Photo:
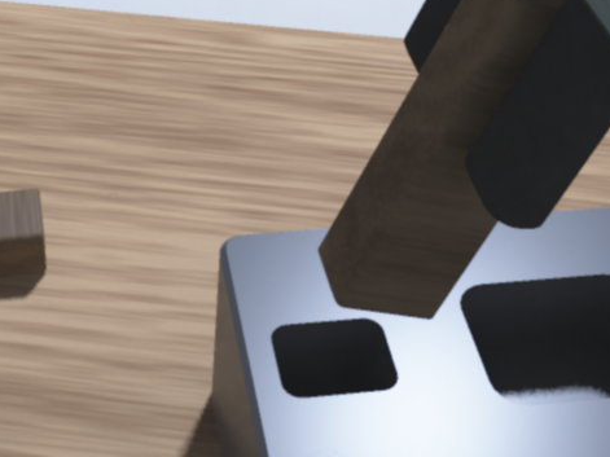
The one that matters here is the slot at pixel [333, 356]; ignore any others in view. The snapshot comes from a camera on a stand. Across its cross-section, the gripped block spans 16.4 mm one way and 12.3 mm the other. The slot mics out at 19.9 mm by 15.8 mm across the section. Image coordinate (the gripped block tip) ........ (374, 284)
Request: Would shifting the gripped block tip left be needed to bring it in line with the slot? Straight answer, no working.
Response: Yes
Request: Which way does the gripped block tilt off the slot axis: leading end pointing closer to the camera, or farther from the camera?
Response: Closer
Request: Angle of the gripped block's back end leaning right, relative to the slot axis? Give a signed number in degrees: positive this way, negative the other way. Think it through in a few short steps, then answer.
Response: Leading end at (374, 284)
50 mm back along its center line: (544, 10)
If it were straight, that would be at (421, 2)
The difference has a component of 127.0 px right
At about 8.29 px/mm, that's 127.0 / 8.29 = 15.3 mm
Its back end leans asin(15.3 / 50) = 18° that way, so its leading end points left
Answer: 18
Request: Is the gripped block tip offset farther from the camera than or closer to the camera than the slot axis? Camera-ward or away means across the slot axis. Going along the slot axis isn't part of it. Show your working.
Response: Leading end at (374, 284), slot at (333, 356)
Gap along the axis ≈ 31.6 mm
Pushed straight in, it lands at (351, 419)
Its miss has a component of 58.2 px closer to the camera
Scale that way ≈ 4.84 px/mm
Offset = 58.2 / 4.84 = 12.0 mm
Answer: Closer
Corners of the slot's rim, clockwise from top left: (267, 325), (379, 316), (403, 389), (284, 400)
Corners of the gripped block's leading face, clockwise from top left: (318, 250), (407, 264), (430, 320), (337, 307)
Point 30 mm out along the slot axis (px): (352, 230)
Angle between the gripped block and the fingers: 0°
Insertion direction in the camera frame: [-0.03, 0.79, 0.61]
